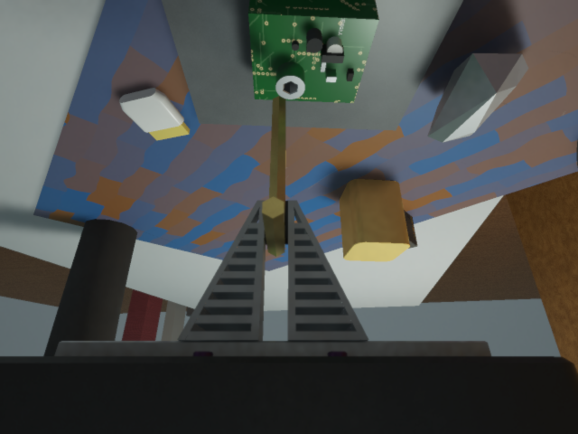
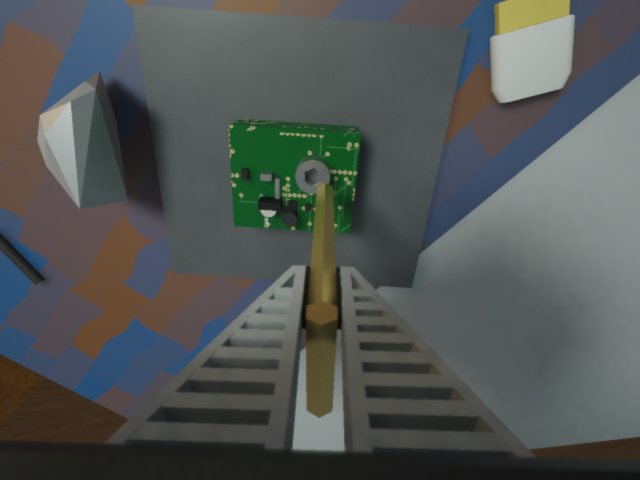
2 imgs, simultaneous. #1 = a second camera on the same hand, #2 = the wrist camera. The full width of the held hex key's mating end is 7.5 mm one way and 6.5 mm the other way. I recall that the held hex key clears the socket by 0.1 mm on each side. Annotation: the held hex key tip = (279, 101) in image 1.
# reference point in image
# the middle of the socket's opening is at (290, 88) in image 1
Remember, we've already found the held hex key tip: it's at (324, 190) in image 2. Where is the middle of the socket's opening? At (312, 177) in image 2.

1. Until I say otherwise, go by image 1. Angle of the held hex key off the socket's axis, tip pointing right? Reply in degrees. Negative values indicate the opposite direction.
0
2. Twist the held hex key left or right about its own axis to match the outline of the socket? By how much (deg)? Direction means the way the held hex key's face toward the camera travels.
3° right
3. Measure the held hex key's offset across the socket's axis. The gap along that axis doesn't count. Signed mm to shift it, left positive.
-5.4 mm
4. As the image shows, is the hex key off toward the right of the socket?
No
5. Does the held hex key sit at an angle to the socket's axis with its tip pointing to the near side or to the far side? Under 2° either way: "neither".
far side
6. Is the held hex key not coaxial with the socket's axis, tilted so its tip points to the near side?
no
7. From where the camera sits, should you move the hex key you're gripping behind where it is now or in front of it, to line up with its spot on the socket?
Behind
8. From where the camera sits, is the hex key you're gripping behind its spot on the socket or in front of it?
In front
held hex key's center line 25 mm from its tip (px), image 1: (278, 139)
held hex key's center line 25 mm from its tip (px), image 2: (324, 218)
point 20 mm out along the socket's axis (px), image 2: (310, 192)
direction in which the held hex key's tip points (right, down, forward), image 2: [0.02, -0.50, 0.87]
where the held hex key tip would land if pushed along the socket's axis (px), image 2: (325, 182)
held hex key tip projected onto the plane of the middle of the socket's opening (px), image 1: (279, 84)
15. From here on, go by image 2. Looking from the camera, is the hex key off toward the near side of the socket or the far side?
Far side
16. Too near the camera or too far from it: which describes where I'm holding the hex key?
Too far from it.
